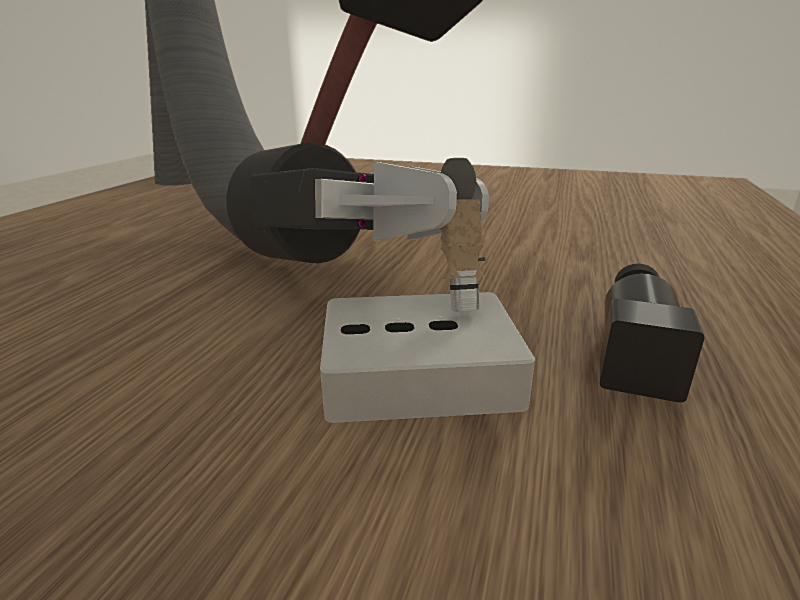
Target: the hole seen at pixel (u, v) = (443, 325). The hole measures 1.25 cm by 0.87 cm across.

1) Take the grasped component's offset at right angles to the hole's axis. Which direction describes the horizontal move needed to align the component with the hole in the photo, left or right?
Left

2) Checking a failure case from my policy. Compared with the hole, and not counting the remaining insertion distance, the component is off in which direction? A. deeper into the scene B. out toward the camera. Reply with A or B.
A

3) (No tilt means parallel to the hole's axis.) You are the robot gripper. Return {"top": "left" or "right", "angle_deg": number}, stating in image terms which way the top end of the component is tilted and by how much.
{"top": "left", "angle_deg": 6}

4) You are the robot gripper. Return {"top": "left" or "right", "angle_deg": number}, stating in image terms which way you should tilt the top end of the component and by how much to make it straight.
{"top": "right", "angle_deg": 6}

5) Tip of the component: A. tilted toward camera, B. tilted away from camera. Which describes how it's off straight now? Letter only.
A
